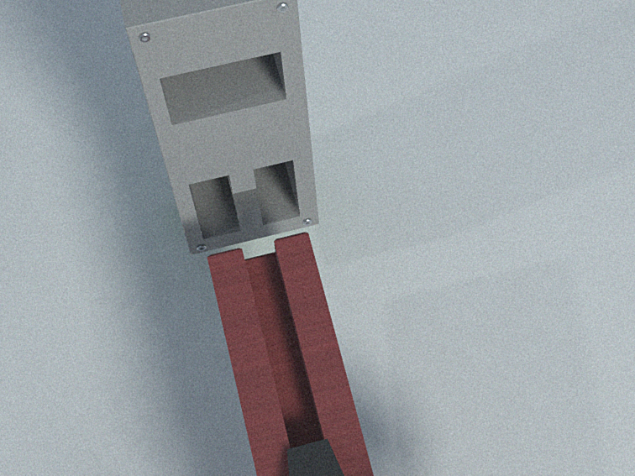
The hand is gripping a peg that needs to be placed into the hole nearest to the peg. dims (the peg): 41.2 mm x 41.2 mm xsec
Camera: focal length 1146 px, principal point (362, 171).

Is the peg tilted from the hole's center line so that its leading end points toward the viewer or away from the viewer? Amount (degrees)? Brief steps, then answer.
If it were straight, the peg would be seen about 60° from end-on
It's seen about 70° from end-on
Its tail end leans 70 - 60 = 10° away from the viewer, so its leading end points toward the viewer
Final answer: 10° toward

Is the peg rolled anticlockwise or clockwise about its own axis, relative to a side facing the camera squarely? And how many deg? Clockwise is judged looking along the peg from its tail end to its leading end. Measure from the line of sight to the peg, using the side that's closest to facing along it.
2° clockwise

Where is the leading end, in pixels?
(260, 259)

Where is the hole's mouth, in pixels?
(246, 201)

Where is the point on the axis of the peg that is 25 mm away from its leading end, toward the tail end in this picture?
(274, 316)

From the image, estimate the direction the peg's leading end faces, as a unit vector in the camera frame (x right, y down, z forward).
[-0.26, -0.88, 0.39]

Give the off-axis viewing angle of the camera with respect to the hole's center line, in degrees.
57

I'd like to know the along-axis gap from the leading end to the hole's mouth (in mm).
29.8

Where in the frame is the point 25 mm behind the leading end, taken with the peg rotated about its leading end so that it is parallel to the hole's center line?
(273, 312)

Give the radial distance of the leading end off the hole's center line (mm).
0.7
